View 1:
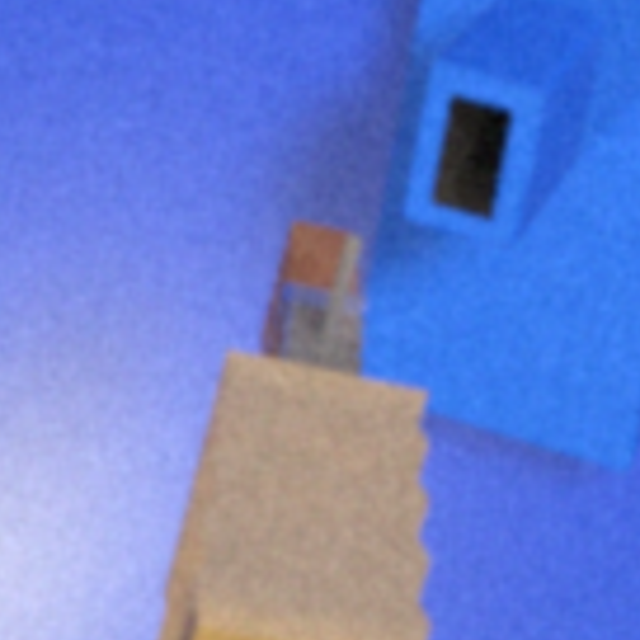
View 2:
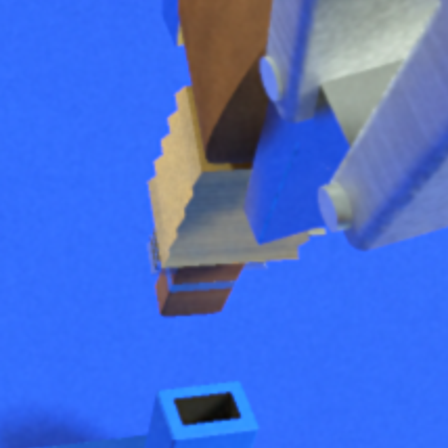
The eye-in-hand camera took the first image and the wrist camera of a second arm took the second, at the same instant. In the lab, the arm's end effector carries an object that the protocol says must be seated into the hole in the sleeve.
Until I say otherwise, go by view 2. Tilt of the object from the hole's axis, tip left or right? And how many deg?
left, 5 degrees
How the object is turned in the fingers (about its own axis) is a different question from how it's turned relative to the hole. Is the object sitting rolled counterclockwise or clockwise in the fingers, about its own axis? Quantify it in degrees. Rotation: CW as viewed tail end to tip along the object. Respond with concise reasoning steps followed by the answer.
Across its tip, its midline runs from [161, 304] to [210, 301]
Square in the fingers, that would run from [162, 309] to [209, 297]
So it's rolled about 11° clockwise
So: clockwise, 11 degrees
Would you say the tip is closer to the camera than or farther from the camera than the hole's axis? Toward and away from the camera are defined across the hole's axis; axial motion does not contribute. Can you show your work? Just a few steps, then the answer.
View 2: tip at [186, 303], hole at [207, 408]
View 1: tip at [311, 269], hole at [471, 157]
Let g be the gap along the axis, d the offset away from view 2's camera, and s the offset to the right in view 2
s ≈ -7.7 mm
In view 2 it looks 16.3 mm out along the axis: 0.64 g + 0.77 d + 0.02 s = 16.3
In view 1 it looks -4.3 mm across the axis (right is positive): -1.0 d + 0.01 s = -4.3
Solving: g = 20.6 mm, d = 4.2 mm
So: farther
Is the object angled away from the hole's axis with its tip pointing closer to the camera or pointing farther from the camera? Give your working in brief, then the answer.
If it were straight, the object would be seen about 44° from end-on
It's seen about 26° from end-on
Its tail end leans 44 - 26 = 18° closer to the camera, so its tip points farther from the camera
So: farther
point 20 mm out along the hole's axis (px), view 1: [404, 237]
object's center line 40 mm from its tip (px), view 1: [288, 565]
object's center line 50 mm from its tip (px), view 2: [247, 161]
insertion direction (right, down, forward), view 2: [-0.05, 0.73, 0.68]
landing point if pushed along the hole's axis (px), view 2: [169, 380]
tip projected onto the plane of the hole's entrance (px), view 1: [388, 185]
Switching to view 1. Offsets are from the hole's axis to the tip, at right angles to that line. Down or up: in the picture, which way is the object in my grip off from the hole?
down
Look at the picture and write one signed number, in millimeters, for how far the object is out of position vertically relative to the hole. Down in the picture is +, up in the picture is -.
+3.5 mm
